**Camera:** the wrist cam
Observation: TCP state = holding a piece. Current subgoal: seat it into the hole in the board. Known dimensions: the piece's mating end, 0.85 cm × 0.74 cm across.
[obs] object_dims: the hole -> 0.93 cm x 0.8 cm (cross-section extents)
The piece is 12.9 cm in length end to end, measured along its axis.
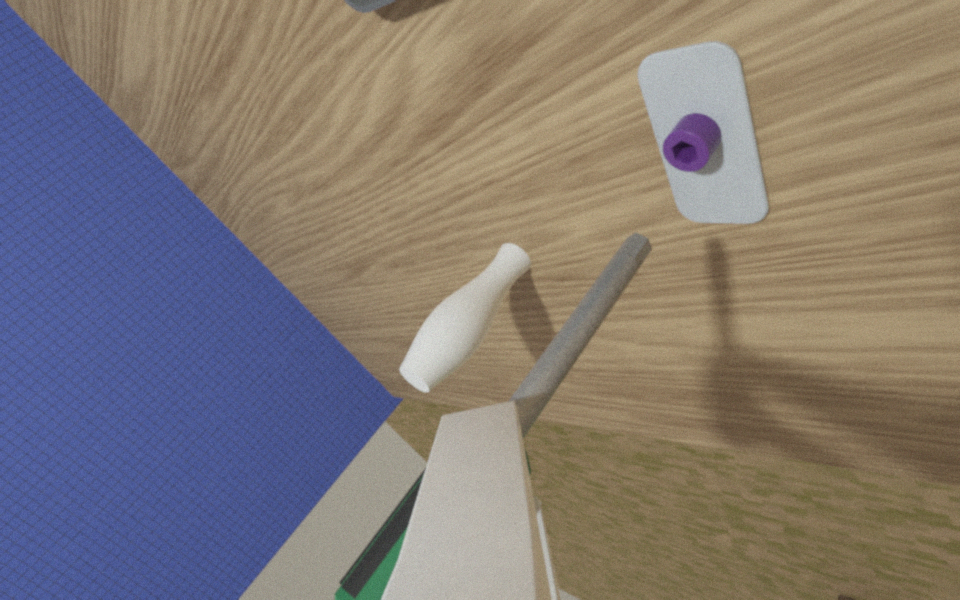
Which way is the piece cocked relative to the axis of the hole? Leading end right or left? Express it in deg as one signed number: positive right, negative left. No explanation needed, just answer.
0

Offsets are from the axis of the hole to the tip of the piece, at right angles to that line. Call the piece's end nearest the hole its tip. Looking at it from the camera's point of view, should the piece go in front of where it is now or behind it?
front

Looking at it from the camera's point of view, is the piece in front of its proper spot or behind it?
behind

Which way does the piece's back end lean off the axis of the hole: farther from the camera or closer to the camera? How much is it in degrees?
0°

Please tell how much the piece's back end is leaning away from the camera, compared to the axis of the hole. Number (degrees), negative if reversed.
0

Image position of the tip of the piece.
(640, 242)

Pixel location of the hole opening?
(684, 152)

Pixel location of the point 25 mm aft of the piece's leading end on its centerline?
(601, 297)

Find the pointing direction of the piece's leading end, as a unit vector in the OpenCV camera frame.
[0.57, -0.69, 0.44]

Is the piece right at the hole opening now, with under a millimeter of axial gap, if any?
no

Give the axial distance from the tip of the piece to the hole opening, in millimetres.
37.0

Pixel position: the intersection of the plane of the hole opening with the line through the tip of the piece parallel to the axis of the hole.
(688, 171)
